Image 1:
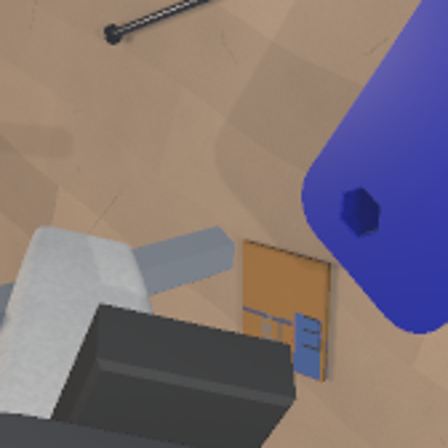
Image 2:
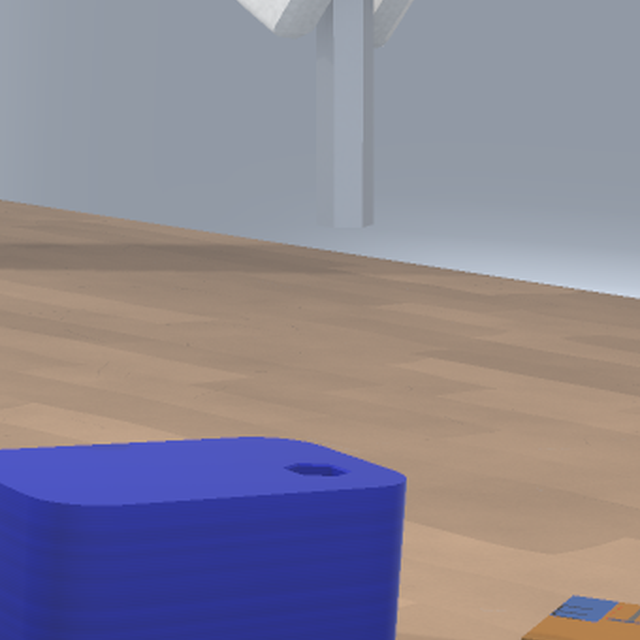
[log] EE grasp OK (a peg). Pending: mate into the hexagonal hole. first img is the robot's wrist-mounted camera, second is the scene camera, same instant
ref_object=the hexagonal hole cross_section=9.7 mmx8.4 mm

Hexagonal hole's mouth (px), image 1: (359, 212)
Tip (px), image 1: (216, 250)
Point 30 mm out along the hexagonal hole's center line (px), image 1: (255, 251)
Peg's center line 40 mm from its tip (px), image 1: (23, 308)
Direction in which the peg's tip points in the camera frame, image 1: [0.75, -0.22, 0.62]
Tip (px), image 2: (345, 224)
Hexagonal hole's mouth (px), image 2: (317, 469)
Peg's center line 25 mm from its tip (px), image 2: (344, 49)
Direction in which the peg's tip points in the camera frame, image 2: [-0.01, 0.97, 0.23]
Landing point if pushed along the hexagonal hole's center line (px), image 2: (329, 473)
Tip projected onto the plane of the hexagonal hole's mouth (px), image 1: (349, 202)
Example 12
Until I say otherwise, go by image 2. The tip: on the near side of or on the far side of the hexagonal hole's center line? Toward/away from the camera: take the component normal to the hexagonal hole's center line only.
Near side
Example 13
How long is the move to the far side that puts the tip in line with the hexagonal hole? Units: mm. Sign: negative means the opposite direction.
2
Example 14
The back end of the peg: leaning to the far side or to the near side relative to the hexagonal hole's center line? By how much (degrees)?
Near side, 2 degrees
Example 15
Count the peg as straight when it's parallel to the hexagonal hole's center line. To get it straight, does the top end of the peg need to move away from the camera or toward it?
Away
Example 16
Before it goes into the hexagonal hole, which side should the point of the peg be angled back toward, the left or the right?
It should be angled back toward the left.
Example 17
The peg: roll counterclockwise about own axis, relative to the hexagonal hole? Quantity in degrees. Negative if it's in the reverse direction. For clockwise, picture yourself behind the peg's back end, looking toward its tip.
4
